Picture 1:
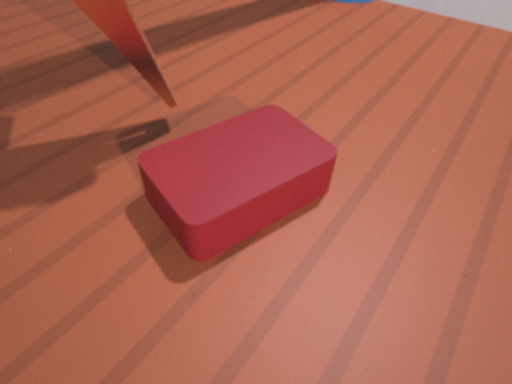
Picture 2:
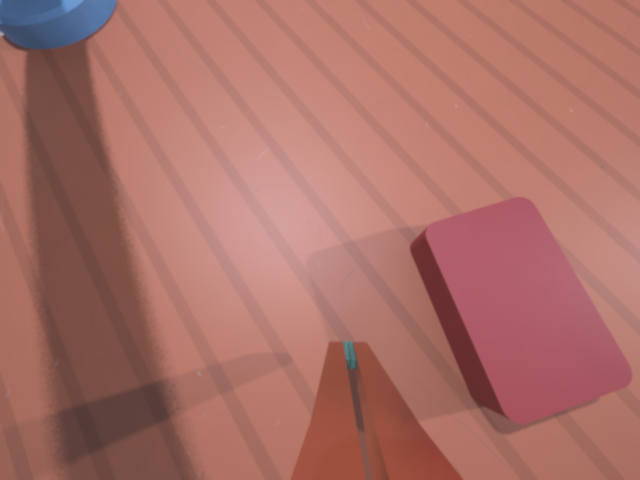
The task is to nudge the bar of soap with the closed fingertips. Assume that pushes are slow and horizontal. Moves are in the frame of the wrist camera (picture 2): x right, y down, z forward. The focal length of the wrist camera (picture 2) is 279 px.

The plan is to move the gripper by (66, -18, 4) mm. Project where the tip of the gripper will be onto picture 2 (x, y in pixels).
(486, 305)

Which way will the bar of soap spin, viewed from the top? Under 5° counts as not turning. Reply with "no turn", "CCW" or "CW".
no turn

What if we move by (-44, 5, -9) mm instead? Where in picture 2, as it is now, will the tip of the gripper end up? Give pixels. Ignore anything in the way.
(245, 365)

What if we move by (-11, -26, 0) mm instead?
(324, 288)

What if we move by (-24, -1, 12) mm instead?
(297, 335)
